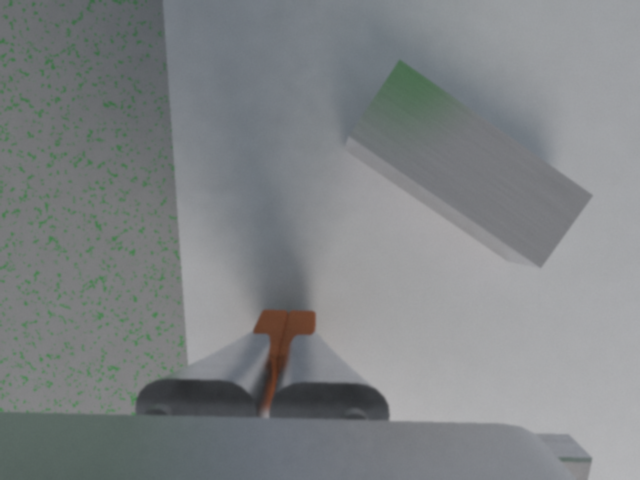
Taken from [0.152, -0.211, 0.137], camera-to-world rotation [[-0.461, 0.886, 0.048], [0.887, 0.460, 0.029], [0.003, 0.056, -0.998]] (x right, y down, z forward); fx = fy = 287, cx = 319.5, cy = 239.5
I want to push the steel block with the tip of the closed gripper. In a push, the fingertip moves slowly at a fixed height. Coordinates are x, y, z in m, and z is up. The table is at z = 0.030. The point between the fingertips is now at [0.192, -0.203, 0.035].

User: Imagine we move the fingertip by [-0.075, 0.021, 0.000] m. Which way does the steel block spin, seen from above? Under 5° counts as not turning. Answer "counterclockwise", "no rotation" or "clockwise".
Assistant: clockwise

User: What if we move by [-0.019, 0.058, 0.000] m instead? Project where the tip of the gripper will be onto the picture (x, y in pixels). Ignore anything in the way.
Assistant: [454, 358]
